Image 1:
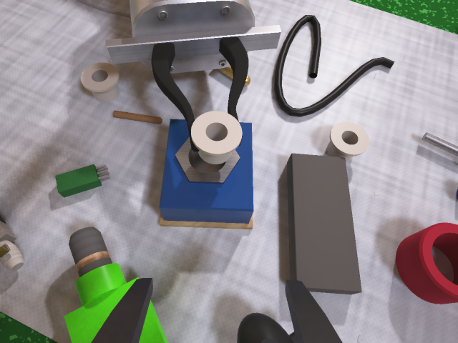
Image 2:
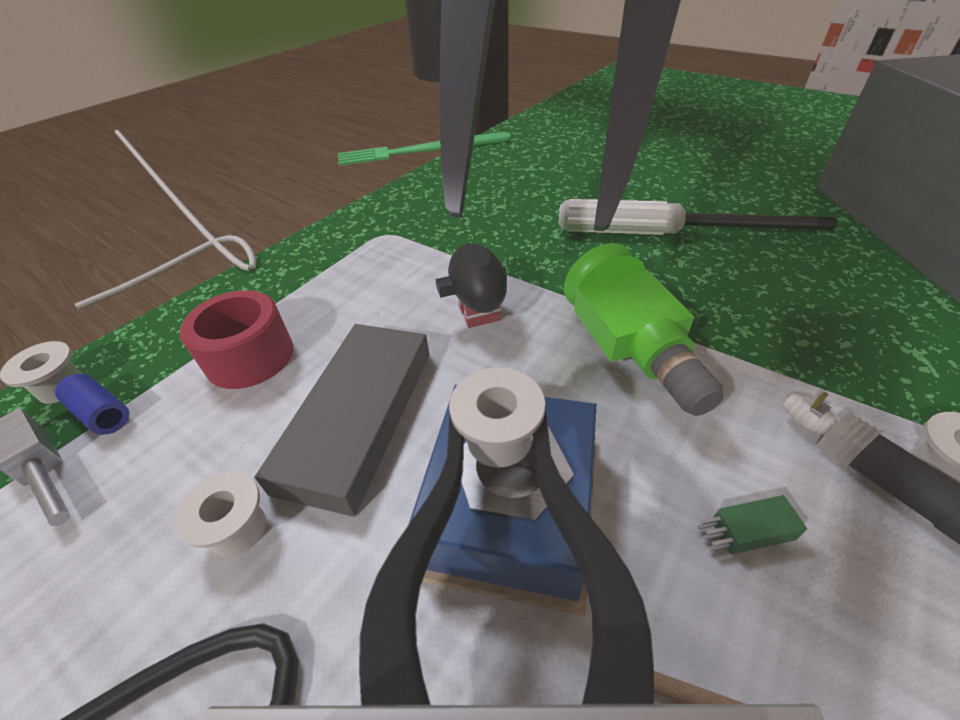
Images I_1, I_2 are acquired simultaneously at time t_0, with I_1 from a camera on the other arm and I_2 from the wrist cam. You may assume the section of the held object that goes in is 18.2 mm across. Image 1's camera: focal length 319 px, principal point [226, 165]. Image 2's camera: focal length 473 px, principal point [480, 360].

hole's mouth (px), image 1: [207, 156]
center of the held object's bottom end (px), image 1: [215, 148]
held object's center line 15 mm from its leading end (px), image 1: [216, 133]
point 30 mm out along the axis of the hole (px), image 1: [208, 125]
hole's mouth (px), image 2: [511, 464]
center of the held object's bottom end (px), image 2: [499, 439]
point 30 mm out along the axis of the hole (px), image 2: [512, 399]
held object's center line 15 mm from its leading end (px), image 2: [497, 405]
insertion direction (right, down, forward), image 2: [0.04, 0.70, 0.72]
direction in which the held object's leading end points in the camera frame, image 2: [0.06, 0.70, 0.72]
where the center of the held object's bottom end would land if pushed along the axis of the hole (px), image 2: [499, 459]
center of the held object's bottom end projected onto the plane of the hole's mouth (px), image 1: [214, 158]
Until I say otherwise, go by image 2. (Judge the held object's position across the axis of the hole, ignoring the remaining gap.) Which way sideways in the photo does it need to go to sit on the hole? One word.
right
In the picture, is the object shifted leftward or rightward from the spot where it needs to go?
It's shifted leftward.
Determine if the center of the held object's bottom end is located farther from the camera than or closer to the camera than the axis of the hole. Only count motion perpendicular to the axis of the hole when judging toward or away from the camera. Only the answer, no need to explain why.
farther
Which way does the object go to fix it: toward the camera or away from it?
Toward the camera, 1.9 mm.
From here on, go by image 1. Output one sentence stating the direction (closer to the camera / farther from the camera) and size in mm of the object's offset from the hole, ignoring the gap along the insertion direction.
The object is 1.3 mm closer to the camera.
